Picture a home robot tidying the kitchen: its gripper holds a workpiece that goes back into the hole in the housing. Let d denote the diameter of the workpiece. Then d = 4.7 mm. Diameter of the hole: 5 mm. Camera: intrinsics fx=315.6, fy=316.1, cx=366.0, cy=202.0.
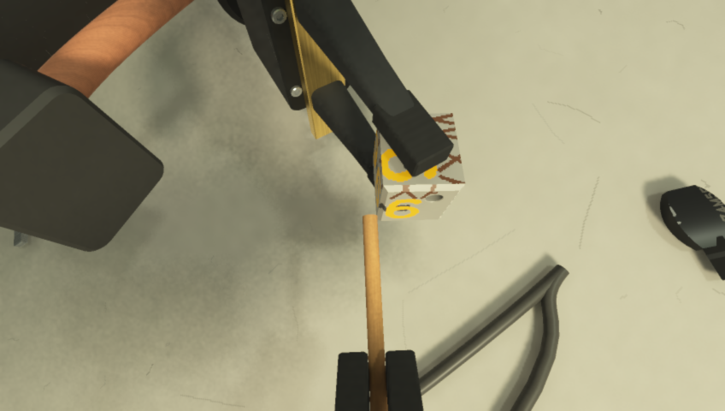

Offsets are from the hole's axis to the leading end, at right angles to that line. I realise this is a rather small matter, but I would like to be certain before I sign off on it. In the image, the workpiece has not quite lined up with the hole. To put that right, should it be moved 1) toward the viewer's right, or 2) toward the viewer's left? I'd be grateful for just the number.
1

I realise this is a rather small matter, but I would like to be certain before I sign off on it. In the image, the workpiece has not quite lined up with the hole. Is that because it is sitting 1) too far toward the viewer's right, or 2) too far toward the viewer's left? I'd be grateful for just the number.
2

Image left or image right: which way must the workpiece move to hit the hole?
Image right

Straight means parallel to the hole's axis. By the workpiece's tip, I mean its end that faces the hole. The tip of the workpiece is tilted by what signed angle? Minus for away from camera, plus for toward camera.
+6°

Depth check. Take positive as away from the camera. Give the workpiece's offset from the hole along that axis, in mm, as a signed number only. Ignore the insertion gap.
+9

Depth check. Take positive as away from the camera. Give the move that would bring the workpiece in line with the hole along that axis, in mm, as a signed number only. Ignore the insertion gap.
-9
